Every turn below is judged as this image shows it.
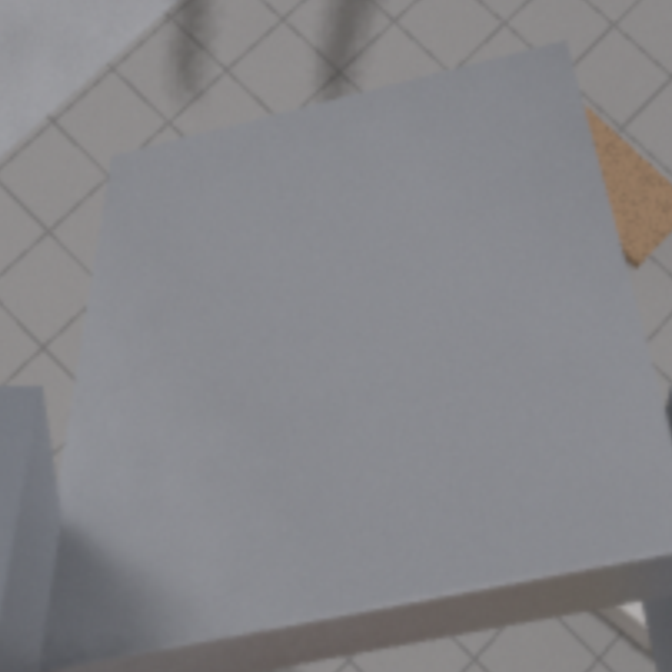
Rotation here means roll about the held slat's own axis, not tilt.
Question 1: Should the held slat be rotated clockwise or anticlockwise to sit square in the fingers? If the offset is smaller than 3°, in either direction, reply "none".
clockwise
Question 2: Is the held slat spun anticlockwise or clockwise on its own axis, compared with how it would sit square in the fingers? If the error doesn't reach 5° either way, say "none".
anticlockwise
